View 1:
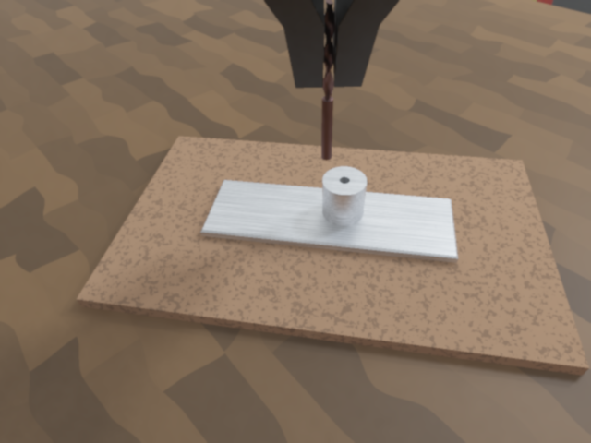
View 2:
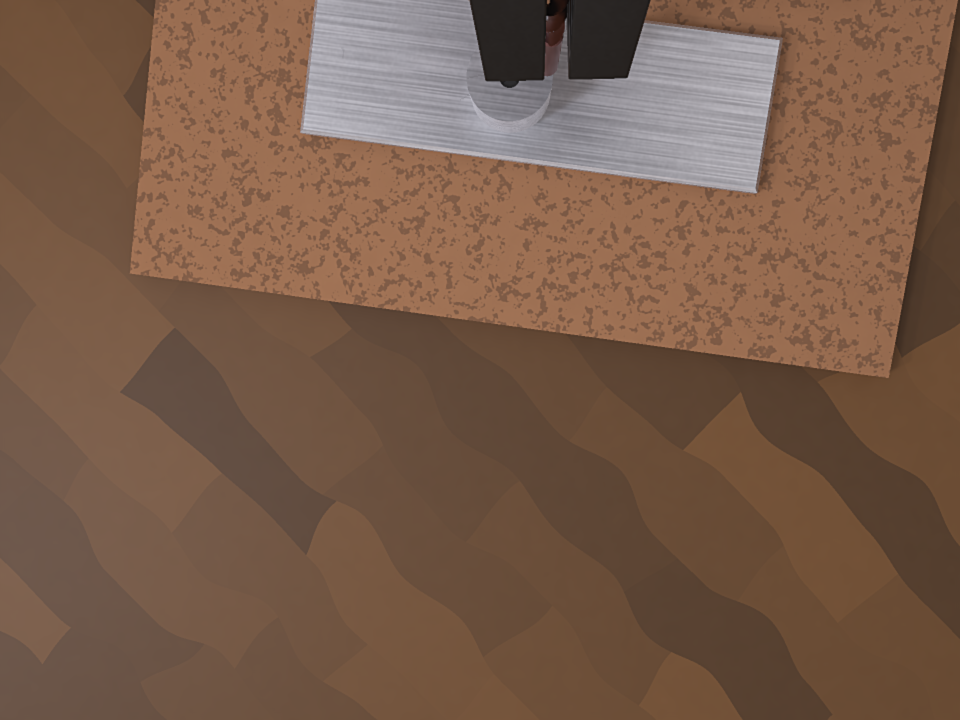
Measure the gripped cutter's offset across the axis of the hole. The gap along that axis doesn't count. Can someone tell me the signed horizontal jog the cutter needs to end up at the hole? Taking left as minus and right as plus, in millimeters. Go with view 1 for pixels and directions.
+7.0 mm
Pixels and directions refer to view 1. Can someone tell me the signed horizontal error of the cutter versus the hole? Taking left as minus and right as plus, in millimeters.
-7.0 mm
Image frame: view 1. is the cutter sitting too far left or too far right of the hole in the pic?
too far left
